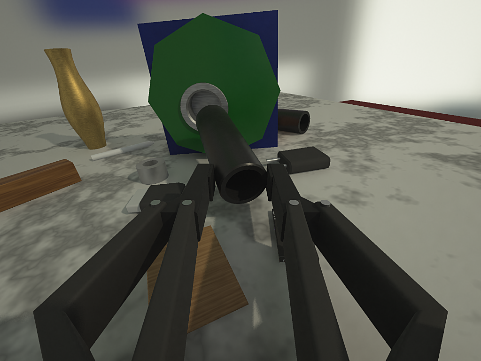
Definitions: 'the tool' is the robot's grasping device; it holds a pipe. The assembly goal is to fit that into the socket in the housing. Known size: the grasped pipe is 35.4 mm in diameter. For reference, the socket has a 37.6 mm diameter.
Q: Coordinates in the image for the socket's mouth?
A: [204, 109]

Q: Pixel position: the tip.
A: [212, 121]

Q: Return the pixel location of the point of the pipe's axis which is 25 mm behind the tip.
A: [217, 131]

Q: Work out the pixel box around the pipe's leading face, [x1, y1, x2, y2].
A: [195, 104, 228, 136]

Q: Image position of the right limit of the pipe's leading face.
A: [228, 119]

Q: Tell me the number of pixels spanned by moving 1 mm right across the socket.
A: 0.9

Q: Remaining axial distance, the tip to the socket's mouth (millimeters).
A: Unclear from nearly end-on: about 14 to 41 mm. A look from the side would settle it.

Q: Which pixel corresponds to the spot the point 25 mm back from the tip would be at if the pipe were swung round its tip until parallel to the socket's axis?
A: [209, 127]

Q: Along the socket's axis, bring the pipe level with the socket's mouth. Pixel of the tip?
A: [214, 116]

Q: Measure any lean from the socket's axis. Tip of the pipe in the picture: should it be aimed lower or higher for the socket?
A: lower

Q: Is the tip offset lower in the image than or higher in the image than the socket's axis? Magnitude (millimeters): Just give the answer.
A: 8.6 mm lower

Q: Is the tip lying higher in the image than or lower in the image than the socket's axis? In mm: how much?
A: 8.6 mm lower

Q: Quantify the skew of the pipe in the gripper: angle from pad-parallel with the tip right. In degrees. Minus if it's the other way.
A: -17

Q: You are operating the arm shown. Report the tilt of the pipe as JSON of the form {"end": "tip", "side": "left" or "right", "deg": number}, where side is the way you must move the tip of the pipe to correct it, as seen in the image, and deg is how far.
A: {"end": "tip", "side": "right", "deg": 17}
